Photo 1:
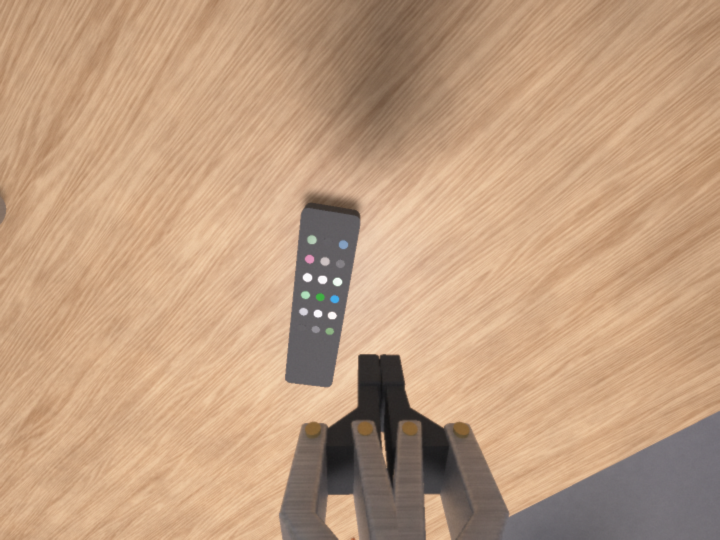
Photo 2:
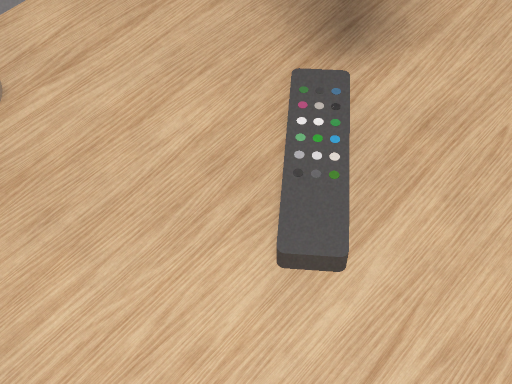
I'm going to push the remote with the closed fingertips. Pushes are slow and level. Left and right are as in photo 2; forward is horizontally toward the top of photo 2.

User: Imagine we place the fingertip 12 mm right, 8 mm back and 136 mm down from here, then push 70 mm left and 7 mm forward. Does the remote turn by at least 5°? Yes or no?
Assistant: Yes
